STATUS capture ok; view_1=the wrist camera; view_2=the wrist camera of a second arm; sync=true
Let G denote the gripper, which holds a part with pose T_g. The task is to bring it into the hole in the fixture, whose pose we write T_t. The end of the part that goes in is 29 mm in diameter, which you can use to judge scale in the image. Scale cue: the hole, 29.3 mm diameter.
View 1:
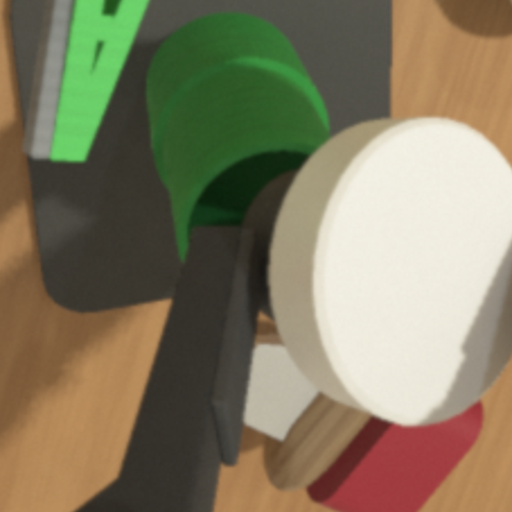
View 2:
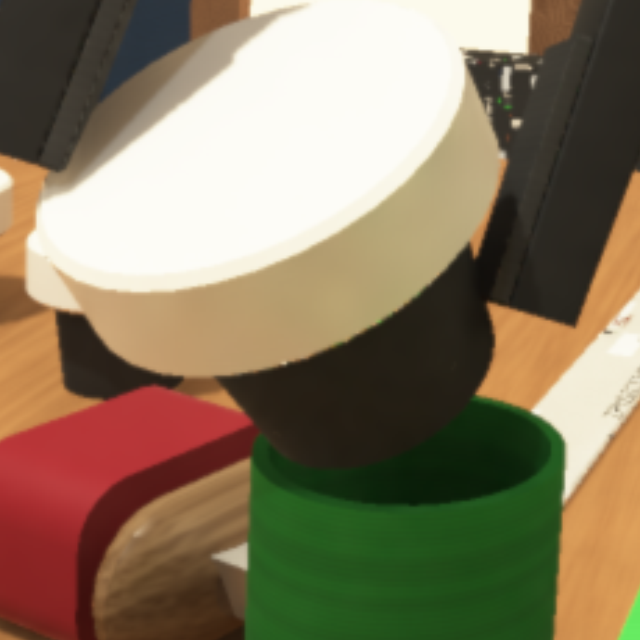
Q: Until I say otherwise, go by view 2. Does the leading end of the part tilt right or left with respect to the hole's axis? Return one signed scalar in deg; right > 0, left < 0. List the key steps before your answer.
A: Leading end at [378, 371]
30 mm back along its center line: [264, 154]
If it were straight, that would be at [392, 87]
The difference has a component of 118.8 px left
At about 10.66 px/mm, that's 118.8 / 10.66 = 11.1 mm
Its rear end leans asin(11.1 / 30) = 22° that way, so its leading end points right
Final answer: 22
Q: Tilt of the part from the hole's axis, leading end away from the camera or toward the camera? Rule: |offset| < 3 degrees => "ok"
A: Away
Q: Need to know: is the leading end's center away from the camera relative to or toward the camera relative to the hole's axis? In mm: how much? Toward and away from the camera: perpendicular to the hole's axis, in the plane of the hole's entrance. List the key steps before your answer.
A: View 2: leading end at [378, 371], hole at [412, 445]
View 1: leading end at [304, 246], hole at [272, 226]
Let g be the gap along the axis, d the offset away from view 2's camera, and s the offset to the right in view 2
s ≈ -3.8 mm
In view 2 it looks 7.5 mm out along the axis: 0.92 g + 0.39 d = 7.5
In view 1 it looks 4.9 mm out along the axis: 0.55 g + 0.8 d - 0.24 s = 4.9
Solving: g = 8.5 mm, d = -0.9 mm
Final answer: Toward, 0.9 mm
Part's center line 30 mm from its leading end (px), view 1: [422, 263]
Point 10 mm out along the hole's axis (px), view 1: [283, 259]
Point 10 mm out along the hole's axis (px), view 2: [417, 355]
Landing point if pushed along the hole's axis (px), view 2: [374, 449]
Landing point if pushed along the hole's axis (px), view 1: [294, 219]
